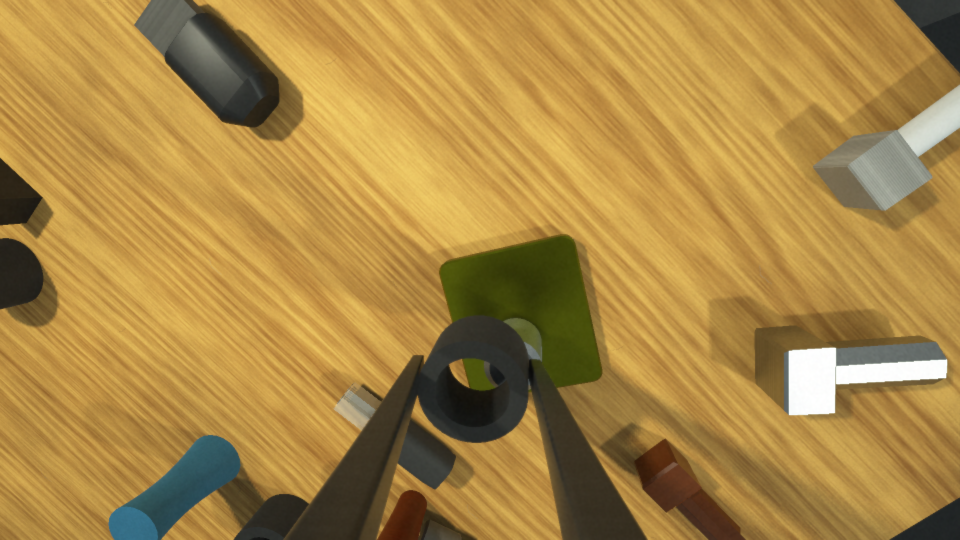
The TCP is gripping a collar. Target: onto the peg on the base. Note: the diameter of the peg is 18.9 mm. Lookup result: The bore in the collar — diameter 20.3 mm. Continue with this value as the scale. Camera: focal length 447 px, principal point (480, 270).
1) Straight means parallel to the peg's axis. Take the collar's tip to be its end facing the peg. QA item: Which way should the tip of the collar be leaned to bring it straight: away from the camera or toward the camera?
The tip should be leaned 2° away from the camera.

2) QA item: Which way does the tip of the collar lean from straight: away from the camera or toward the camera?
The tip leans 2° toward the camera.

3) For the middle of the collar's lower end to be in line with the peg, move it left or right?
right

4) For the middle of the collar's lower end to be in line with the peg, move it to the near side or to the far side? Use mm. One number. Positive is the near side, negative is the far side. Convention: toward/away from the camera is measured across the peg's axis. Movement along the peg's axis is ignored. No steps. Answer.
-2

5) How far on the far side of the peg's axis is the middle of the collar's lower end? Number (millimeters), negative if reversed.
-2
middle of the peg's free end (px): (512, 369)
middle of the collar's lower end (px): (480, 360)
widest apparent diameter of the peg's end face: 46 px
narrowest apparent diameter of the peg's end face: 43 px
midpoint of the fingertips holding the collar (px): (476, 365)
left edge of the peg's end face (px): (489, 363)
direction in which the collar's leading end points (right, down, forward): [0.11, -0.23, 0.97]
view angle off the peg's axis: 24°
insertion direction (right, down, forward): [0.13, -0.20, 0.97]
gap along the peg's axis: 4 mm
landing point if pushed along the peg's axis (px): (482, 355)
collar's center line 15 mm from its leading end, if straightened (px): (473, 381)
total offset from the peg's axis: 11 mm
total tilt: 2°
